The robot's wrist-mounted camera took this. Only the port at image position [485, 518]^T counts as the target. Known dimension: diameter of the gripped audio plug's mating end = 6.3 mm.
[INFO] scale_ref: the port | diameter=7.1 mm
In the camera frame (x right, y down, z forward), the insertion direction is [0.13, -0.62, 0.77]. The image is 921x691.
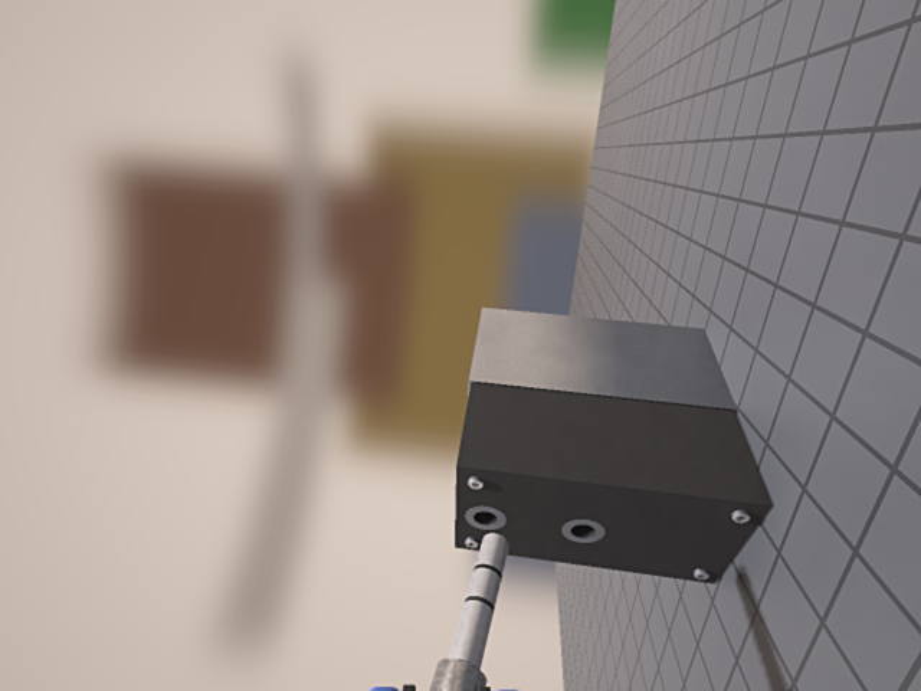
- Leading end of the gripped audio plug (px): [496, 539]
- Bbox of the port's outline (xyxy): [473, 511, 497, 525]
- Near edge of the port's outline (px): [486, 511]
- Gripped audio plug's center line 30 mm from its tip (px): [461, 673]
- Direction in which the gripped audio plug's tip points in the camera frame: [0.27, -0.52, 0.81]
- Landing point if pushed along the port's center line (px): [502, 477]
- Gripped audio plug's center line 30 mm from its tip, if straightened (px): [484, 685]
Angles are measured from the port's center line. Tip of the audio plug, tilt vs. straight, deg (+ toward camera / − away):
-6°
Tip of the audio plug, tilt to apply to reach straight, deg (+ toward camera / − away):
6°
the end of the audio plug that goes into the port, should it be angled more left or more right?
left
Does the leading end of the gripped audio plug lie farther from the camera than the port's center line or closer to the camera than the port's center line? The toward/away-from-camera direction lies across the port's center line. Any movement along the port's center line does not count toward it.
Closer
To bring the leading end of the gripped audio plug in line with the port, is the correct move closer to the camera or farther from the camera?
Farther
